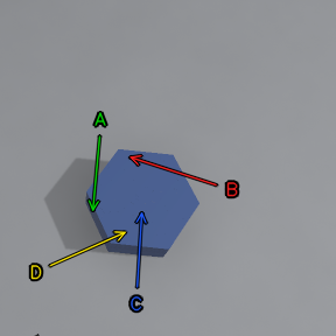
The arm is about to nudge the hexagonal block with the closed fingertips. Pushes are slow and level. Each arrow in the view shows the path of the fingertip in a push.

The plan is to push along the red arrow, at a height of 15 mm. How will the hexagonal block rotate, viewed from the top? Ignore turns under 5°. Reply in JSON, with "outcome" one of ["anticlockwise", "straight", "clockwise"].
{"outcome": "anticlockwise"}
